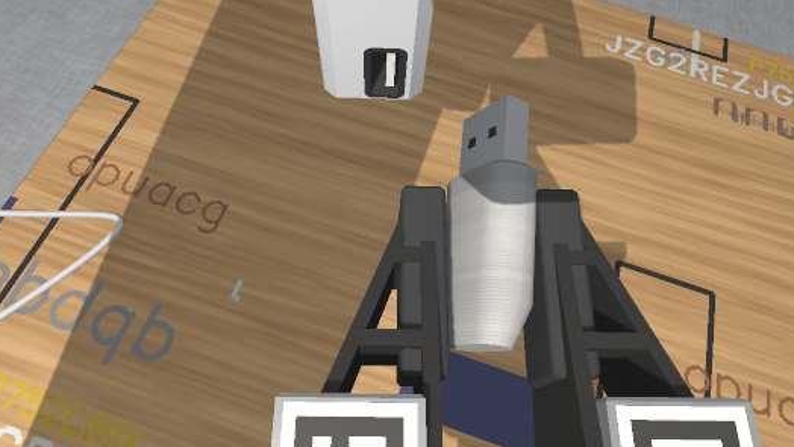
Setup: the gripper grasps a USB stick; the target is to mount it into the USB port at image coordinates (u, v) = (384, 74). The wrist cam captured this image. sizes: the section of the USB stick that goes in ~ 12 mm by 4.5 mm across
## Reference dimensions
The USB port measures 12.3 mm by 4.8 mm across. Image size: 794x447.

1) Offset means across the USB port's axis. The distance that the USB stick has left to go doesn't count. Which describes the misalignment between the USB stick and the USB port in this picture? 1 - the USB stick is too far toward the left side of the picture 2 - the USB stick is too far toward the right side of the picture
2
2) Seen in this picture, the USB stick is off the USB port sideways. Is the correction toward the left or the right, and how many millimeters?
Toward the left, 18.0 mm
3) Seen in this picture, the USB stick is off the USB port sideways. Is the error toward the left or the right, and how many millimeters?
Toward the right, 18.0 mm
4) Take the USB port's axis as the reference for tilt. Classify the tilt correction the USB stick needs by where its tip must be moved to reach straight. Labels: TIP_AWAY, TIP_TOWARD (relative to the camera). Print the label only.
TIP_AWAY
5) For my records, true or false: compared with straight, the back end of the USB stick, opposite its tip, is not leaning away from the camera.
False
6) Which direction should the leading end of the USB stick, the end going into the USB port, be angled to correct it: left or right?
left
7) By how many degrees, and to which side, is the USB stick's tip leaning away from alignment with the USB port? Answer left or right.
6 degrees, right
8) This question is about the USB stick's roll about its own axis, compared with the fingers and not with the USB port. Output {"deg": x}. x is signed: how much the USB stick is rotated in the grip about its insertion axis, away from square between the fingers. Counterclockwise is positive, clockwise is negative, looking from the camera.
{"deg": -28}
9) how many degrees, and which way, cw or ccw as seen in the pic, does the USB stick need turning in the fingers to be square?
28° ccw
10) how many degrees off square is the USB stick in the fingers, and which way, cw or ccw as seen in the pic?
28° cw
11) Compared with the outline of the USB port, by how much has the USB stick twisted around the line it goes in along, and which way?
Clockwise, 28°.
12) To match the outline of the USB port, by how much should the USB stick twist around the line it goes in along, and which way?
Anticlockwise, 28°.
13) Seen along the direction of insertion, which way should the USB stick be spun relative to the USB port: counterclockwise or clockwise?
It should be spun counterclockwise.
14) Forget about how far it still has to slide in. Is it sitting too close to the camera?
No
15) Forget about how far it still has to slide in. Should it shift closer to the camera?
Yes
